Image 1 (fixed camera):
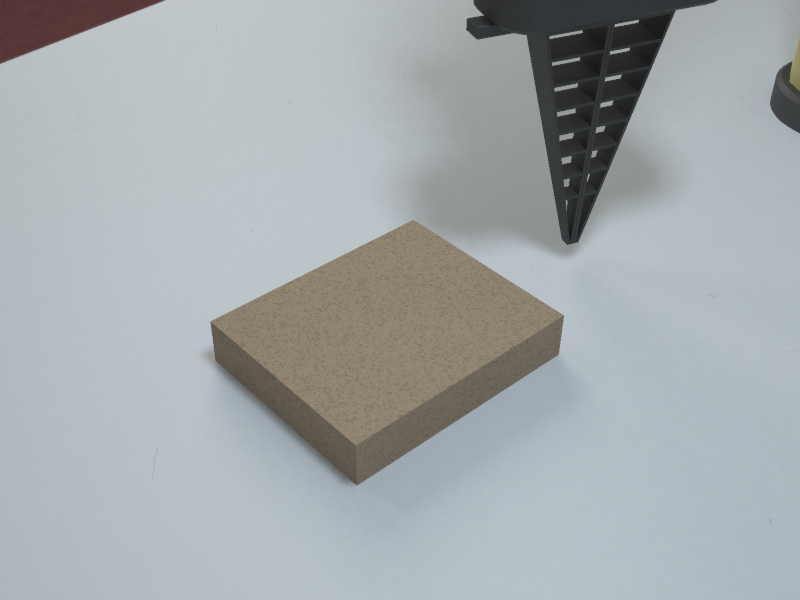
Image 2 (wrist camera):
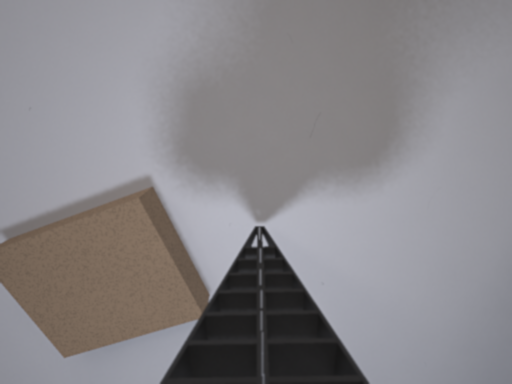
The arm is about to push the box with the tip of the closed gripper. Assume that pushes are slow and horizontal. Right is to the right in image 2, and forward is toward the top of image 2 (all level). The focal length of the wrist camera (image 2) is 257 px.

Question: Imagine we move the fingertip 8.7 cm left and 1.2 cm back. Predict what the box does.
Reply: It slides, and turns counterclockwise by about 10° (seen from above).
